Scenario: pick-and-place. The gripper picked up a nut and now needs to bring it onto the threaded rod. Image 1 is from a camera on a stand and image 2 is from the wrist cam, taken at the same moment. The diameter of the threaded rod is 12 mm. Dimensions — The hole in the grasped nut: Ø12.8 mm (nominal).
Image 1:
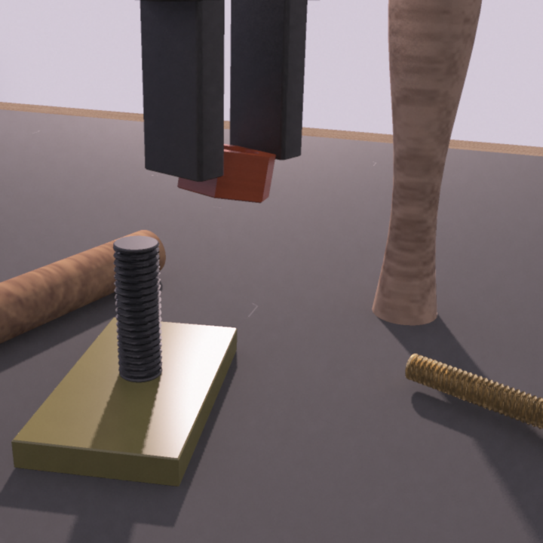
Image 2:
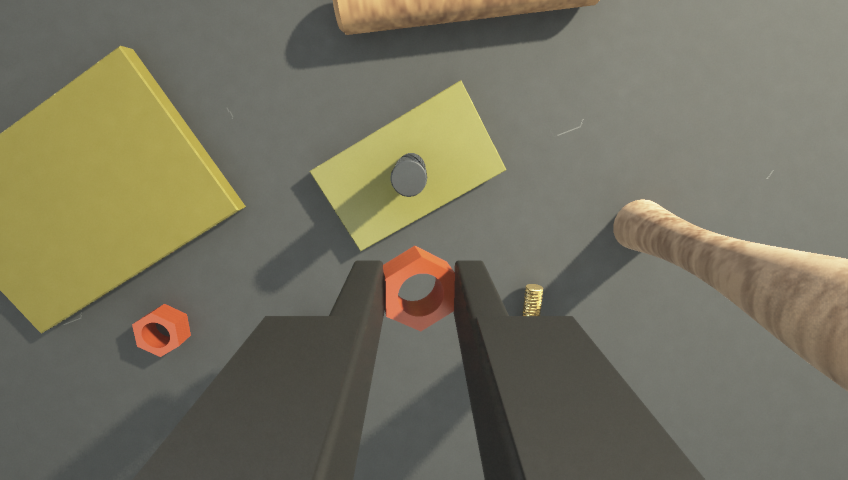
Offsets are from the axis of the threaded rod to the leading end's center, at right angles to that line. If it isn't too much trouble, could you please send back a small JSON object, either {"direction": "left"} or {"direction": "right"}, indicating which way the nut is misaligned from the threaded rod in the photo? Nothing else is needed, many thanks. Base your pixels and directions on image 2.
{"direction": "right"}

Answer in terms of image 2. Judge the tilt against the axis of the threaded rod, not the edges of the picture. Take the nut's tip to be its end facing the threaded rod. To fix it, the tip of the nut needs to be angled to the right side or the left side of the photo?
It needs to be angled to the right side.

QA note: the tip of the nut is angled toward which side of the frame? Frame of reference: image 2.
Left

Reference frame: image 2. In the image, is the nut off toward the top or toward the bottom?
Bottom

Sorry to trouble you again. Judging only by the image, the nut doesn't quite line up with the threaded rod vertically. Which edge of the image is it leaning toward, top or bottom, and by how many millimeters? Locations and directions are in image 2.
Bottom, 27.9 mm

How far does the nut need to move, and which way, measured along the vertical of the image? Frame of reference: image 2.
27.9 mm toward the top
